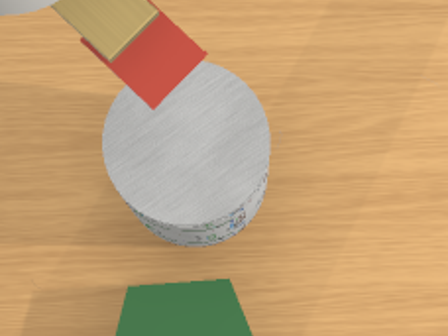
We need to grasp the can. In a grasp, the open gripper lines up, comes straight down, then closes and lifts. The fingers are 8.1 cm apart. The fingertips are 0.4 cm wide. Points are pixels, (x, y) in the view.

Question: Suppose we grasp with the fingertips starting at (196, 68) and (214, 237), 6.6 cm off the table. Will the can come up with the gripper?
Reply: Yes
